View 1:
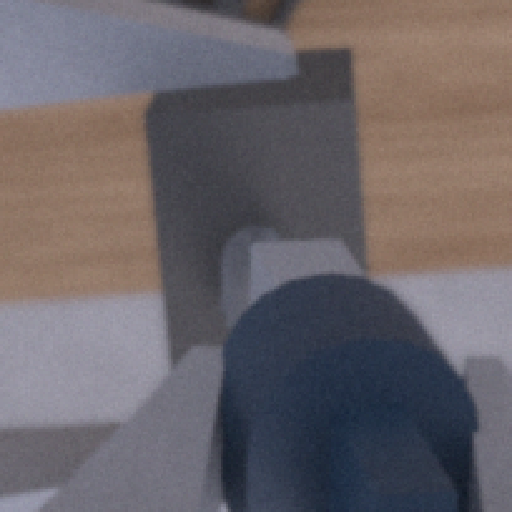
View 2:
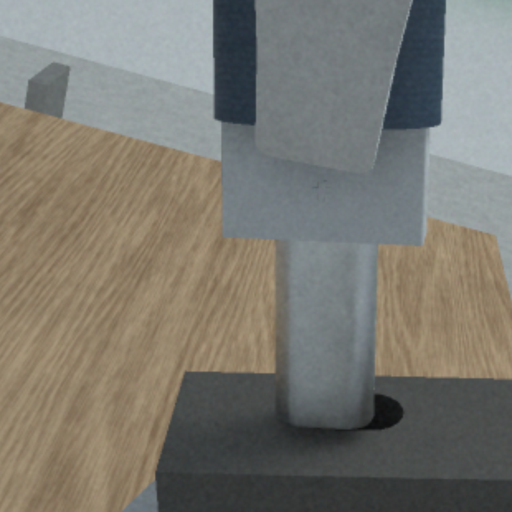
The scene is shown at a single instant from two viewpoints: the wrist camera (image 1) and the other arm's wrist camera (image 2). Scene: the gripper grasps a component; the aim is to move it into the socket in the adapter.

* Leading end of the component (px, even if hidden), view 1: (254,278)
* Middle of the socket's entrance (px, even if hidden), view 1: (287,300)
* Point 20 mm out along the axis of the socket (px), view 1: (276,387)
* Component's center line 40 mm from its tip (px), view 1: (347,460)
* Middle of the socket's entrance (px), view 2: (350,410)
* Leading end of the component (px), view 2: (324,418)
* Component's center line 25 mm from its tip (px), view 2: (327,186)
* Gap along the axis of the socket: 0.9 mm
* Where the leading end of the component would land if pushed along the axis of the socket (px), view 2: (324,425)
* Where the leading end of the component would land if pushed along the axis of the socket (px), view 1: (254,274)
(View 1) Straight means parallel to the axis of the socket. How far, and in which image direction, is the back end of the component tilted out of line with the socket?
13° to the right
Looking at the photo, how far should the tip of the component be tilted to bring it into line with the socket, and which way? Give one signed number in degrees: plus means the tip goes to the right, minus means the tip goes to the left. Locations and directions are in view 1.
13°
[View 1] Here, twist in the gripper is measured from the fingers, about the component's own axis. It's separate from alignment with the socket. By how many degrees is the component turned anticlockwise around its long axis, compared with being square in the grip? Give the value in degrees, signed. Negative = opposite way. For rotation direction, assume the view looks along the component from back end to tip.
0
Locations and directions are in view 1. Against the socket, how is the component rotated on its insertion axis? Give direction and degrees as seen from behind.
Clockwise 6°
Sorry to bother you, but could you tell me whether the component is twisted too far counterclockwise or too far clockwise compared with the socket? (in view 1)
Clockwise
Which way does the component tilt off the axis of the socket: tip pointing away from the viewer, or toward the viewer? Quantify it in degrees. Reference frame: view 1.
Away, 3°
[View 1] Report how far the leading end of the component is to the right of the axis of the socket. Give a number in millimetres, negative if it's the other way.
-3.4
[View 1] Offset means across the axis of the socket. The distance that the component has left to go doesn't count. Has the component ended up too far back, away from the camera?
No
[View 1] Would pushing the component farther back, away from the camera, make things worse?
No
